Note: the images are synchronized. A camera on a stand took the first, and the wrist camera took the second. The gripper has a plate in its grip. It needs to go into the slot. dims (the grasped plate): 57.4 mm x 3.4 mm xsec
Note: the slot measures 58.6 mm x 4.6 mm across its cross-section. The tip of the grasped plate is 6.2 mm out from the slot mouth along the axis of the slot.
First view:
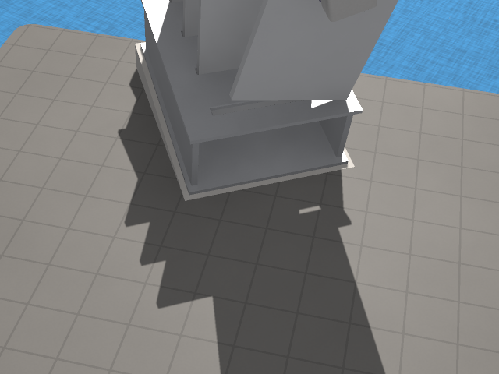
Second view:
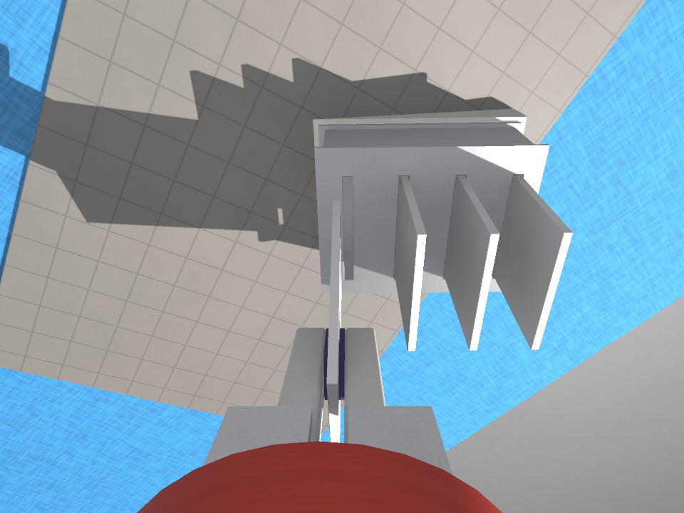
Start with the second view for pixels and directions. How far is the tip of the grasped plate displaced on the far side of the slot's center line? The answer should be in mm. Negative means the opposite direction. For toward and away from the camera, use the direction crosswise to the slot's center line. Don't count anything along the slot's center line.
5.2
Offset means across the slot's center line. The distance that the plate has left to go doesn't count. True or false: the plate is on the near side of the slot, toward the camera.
False
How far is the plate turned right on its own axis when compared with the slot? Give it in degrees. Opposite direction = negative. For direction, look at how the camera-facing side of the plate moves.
1
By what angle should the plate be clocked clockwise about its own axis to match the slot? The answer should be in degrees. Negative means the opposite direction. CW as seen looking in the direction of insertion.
-1
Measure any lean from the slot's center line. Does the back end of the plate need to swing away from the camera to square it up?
No
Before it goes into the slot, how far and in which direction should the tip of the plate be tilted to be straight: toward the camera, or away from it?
12° away from the camera
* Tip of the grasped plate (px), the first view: (289, 97)
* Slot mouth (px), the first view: (273, 100)
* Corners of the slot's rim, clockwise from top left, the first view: (210, 107), (331, 86), (334, 93), (213, 115)
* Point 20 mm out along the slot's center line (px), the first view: (278, 68)
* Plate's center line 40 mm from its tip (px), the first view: (320, 27)
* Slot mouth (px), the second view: (348, 232)
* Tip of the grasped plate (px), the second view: (337, 247)
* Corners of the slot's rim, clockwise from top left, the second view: (342, 176), (352, 176), (353, 280), (344, 280)
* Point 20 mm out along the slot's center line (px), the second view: (348, 252)
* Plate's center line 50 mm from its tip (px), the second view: (336, 329)
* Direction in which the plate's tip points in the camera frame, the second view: [0.00, -0.70, 0.72]
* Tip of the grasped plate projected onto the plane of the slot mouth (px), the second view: (337, 241)
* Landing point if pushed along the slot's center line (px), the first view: (288, 107)
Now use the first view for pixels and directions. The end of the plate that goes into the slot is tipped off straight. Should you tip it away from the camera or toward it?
away
